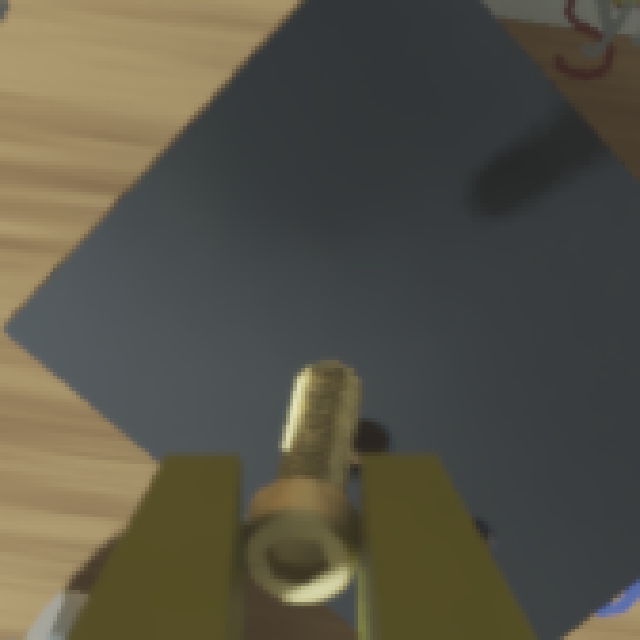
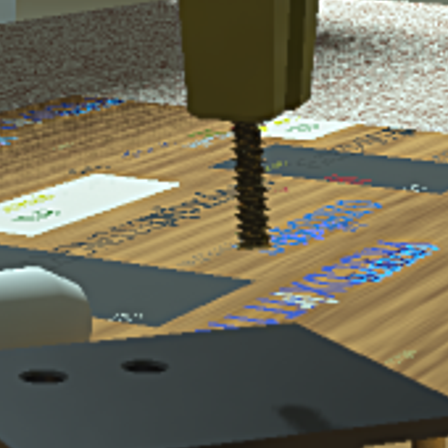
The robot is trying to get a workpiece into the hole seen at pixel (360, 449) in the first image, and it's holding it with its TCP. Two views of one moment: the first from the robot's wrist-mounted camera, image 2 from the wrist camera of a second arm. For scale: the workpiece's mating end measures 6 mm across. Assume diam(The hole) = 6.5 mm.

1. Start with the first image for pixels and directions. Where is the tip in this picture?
(330, 388)
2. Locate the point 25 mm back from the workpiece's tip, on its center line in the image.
(297, 560)
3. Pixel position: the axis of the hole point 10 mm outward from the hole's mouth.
(363, 493)
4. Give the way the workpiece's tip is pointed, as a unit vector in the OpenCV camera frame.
[0.12, -0.64, 0.76]
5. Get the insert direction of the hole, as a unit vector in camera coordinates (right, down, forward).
[0.00, -0.53, 0.85]
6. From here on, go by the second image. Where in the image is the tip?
(254, 248)
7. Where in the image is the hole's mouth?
(144, 366)
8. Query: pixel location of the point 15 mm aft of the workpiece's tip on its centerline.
(248, 152)
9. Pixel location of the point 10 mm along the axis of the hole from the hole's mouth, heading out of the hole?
(146, 305)
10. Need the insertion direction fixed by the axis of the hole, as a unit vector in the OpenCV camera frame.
[-0.03, 0.99, 0.15]
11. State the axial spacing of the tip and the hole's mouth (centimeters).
2.0 cm
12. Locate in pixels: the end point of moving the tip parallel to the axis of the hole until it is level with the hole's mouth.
(249, 372)
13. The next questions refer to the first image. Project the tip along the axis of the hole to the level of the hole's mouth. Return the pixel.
(326, 309)
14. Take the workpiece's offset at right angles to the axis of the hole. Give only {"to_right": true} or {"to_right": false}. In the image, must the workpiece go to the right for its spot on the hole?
{"to_right": true}
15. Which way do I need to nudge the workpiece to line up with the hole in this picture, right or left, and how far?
Right, 3 mm
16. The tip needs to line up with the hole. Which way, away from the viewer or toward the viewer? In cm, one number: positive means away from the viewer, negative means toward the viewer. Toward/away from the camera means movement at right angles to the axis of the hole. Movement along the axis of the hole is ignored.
1.6
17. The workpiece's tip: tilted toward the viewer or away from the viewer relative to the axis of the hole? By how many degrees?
Toward, 7 deg
